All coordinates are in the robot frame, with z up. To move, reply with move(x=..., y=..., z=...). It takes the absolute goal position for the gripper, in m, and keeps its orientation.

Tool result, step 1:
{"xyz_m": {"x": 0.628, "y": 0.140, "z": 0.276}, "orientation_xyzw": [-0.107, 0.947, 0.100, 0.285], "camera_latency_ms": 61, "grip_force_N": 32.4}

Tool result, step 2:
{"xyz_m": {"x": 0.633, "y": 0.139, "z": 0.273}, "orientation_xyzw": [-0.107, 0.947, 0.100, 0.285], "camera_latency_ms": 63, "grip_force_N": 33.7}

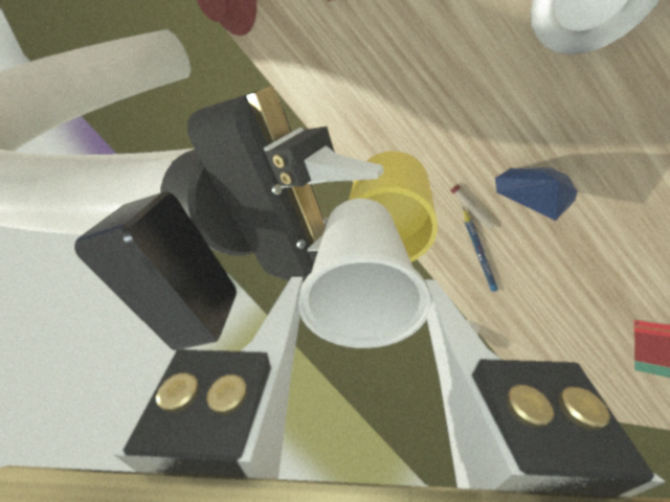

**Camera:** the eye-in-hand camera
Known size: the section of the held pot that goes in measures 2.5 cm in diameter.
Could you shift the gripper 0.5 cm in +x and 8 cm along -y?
move(x=0.638, y=0.059, z=0.273)
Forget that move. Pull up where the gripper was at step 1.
{"x": 0.628, "y": 0.140, "z": 0.276}
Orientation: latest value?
[-0.107, 0.947, 0.100, 0.285]
